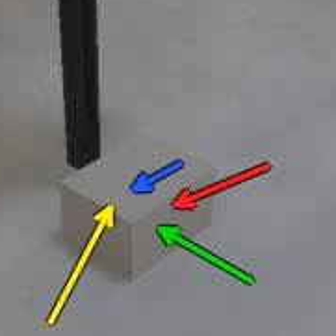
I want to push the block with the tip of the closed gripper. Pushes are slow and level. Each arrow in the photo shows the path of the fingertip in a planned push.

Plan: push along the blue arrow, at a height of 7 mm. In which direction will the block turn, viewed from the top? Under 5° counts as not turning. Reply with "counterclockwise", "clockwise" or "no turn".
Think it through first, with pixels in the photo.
The push goes from (180, 163) to (134, 188).
In the photo, it goes mostly left.
The center of mass is at (138, 203). Projected to the push's height, it's at (138, 217).
The push's line passes above the center of mass.
Pushing left, above the center of mass, turns it counterclockwise.
Answer: counterclockwise
